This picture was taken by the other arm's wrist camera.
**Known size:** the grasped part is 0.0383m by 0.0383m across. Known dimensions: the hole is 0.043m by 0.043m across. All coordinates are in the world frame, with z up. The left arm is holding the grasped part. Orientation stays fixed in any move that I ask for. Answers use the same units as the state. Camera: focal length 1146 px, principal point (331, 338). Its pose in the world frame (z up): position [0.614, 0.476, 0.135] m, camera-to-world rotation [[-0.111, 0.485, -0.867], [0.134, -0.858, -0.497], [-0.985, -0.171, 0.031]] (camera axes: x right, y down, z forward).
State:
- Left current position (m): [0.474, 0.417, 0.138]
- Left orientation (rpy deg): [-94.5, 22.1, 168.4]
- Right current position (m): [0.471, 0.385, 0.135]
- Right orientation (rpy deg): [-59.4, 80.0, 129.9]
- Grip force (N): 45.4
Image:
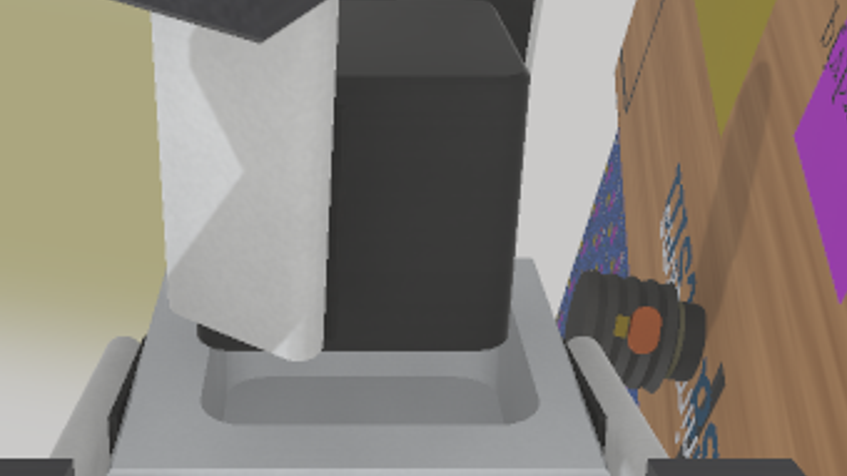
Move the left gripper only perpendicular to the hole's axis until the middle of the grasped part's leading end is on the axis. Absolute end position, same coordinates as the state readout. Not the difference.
[0.474, 0.417, 0.136]

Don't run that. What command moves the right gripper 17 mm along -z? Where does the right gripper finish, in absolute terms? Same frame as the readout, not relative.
[0.471, 0.385, 0.118]
